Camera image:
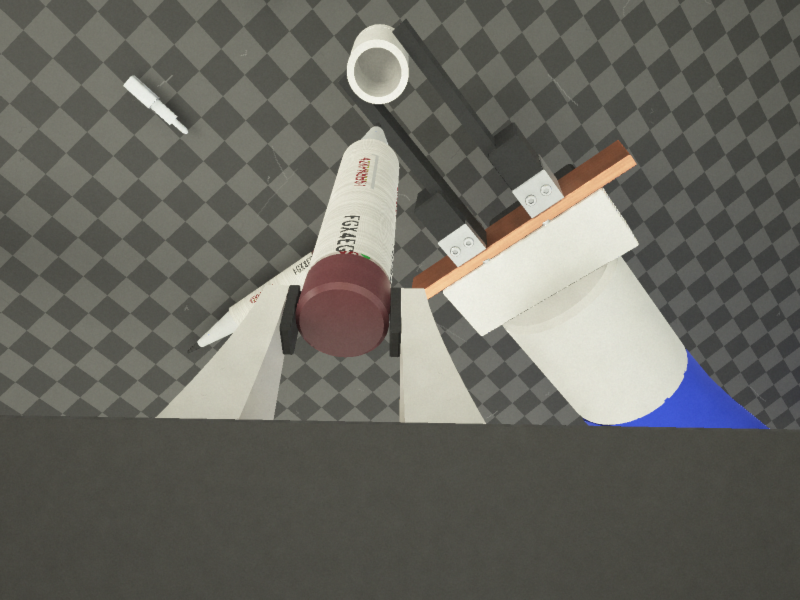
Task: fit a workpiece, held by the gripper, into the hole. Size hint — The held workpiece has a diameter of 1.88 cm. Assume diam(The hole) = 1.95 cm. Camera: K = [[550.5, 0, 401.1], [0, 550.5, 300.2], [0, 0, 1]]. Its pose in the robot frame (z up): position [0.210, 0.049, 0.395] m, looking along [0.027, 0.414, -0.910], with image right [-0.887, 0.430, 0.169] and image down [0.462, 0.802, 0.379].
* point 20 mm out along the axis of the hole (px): (375, 88)
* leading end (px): (378, 124)
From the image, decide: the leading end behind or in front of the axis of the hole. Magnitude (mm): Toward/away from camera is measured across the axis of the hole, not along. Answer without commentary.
behind, 13 mm
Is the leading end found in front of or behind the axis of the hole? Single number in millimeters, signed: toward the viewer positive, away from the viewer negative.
-13
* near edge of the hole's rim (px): (381, 47)
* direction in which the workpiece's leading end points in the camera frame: [0.02, -0.57, 0.82]
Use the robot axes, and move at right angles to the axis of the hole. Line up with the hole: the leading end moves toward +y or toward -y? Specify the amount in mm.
-y, 12 mm
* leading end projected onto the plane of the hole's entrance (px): (380, 105)
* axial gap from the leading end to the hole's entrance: 22 mm
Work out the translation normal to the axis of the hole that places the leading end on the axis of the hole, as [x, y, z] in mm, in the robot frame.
[-4.2, -12.0, 3.3]
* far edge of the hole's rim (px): (374, 96)
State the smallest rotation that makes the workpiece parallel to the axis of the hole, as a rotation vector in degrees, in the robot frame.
[-3, 1, 1]
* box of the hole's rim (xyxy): [353, 47, 401, 97]
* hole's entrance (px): (377, 72)
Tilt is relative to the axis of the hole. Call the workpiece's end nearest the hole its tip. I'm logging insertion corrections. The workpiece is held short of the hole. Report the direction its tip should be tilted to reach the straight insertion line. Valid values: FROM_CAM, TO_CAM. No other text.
TO_CAM
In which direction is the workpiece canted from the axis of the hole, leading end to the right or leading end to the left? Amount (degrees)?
right, 1 deg
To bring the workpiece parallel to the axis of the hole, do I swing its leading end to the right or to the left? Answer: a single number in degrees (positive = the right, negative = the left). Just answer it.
-1
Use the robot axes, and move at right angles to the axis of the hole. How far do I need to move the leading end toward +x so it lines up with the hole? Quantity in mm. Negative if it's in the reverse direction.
-4
